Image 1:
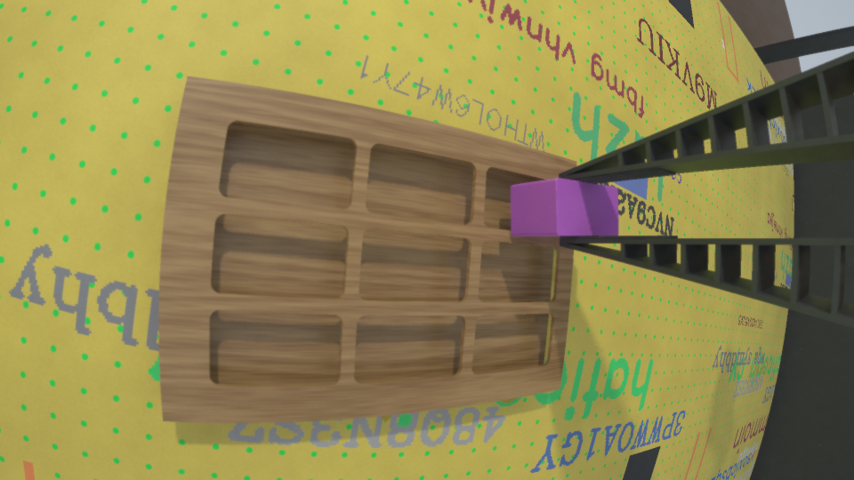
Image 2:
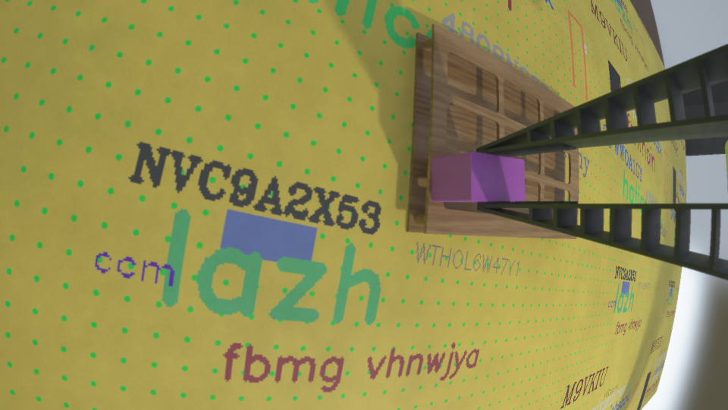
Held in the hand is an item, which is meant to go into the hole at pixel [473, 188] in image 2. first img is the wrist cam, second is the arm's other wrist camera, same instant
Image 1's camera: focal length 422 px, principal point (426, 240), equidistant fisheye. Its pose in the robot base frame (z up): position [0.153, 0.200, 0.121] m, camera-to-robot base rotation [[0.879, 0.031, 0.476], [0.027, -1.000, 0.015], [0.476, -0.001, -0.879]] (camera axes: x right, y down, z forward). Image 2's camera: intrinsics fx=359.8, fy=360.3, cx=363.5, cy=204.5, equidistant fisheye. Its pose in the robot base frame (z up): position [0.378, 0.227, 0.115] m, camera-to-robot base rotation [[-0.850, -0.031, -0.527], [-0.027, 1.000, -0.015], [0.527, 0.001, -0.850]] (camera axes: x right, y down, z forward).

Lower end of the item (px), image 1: (544, 212)
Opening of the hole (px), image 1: (526, 203)
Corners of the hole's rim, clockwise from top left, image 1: (486, 165), (562, 183), (560, 237), (483, 227)
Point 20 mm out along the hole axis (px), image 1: (567, 199)
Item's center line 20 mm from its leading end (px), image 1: (586, 209)
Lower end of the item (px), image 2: (461, 181)
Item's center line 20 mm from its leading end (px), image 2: (497, 178)
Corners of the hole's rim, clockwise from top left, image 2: (445, 158), (498, 171), (496, 214), (442, 208)
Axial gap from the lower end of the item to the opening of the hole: 1 mm
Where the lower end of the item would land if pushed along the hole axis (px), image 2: (460, 181)
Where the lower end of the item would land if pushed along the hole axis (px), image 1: (543, 212)
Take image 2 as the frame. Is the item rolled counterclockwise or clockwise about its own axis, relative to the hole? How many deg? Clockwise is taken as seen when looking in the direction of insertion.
Counterclockwise, 5 degrees
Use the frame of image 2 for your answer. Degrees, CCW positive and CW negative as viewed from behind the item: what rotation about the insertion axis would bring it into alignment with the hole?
-5°
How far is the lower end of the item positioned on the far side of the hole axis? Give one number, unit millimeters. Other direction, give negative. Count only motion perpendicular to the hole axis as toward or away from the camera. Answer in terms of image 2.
-8
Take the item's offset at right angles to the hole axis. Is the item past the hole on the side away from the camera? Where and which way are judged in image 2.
No
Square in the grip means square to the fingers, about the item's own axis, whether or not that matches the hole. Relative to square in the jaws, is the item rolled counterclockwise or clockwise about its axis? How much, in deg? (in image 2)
0 degrees
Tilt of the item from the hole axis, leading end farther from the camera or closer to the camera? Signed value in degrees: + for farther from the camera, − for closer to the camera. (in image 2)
+2
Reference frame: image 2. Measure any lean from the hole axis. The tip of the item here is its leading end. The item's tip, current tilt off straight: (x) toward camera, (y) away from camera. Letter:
y
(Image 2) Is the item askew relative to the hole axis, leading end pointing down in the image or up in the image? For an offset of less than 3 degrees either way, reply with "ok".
ok
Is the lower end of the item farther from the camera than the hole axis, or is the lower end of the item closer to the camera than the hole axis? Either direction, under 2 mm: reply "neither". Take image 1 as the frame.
Farther
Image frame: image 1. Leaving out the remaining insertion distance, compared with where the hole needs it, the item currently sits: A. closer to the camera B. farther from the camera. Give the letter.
B
